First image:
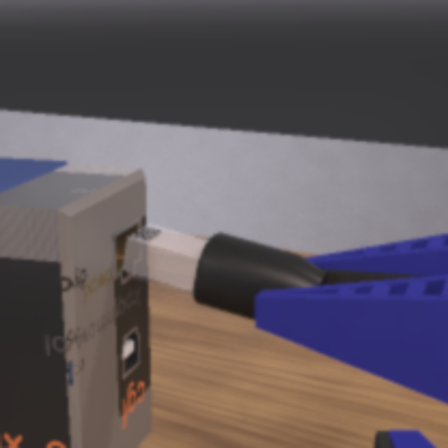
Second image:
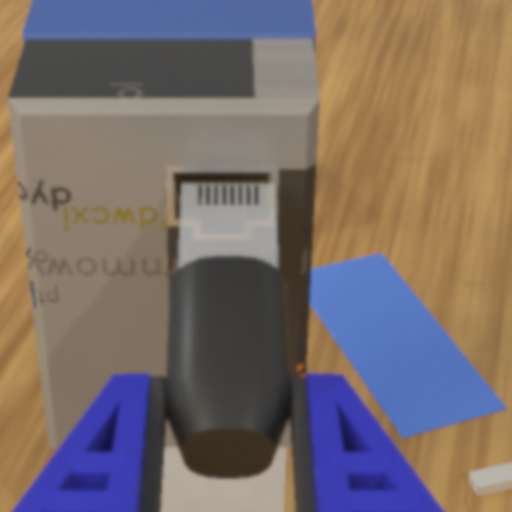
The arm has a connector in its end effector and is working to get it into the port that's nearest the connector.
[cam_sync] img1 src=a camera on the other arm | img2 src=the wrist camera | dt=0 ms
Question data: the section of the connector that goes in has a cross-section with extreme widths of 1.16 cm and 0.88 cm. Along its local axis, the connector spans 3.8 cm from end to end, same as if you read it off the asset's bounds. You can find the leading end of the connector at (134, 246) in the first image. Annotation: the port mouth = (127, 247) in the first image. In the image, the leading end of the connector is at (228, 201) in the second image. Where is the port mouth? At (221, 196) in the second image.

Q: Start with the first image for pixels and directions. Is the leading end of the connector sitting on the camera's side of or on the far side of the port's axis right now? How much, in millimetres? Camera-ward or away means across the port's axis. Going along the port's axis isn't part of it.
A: far side, 0.8 mm
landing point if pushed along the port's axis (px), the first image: (129, 245)
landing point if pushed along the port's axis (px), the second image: (228, 195)
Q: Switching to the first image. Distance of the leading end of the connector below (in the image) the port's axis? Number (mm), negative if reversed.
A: -0.3
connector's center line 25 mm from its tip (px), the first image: (254, 281)
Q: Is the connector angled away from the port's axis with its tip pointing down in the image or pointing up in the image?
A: up
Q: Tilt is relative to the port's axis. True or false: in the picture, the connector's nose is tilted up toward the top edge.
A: True
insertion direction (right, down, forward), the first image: [-0.94, -0.10, 0.32]
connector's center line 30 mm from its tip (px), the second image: (228, 395)
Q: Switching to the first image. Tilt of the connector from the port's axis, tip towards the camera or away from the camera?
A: towards
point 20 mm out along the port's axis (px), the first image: (225, 255)
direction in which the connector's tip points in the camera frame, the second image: [0.00, -0.73, 0.69]
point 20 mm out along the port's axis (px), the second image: (221, 293)
